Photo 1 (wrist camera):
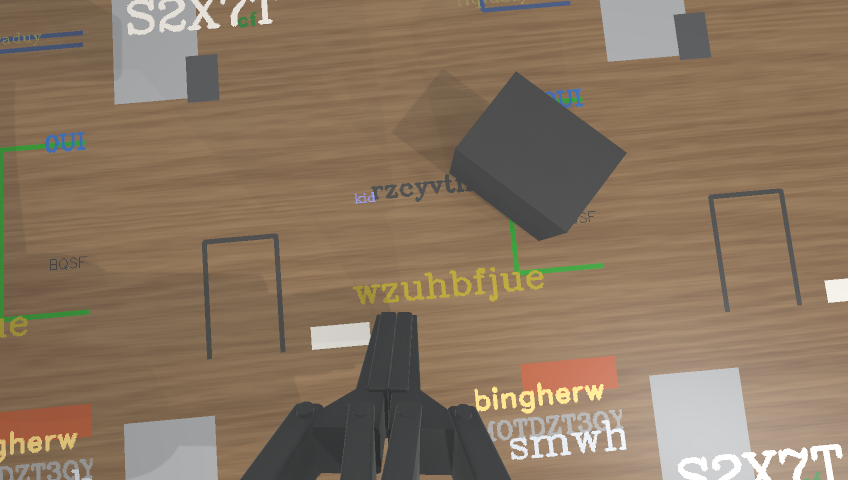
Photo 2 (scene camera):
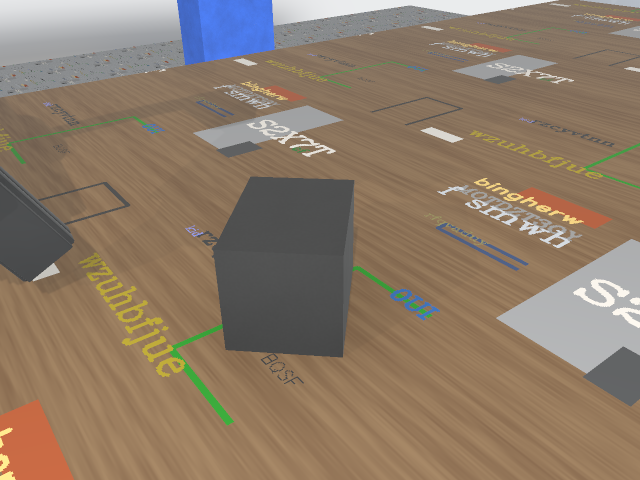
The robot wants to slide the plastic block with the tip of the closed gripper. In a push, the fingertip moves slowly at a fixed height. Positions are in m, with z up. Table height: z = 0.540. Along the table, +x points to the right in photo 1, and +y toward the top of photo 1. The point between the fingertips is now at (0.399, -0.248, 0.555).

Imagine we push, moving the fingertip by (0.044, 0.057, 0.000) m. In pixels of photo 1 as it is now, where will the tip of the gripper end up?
(508, 186)

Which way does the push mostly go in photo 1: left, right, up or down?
up

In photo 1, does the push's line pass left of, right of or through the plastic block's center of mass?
Through it

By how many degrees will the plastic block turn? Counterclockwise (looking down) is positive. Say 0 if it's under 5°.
0

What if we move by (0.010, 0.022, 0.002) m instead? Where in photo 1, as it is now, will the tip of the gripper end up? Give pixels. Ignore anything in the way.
(424, 277)

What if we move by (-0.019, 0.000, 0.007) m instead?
(343, 336)
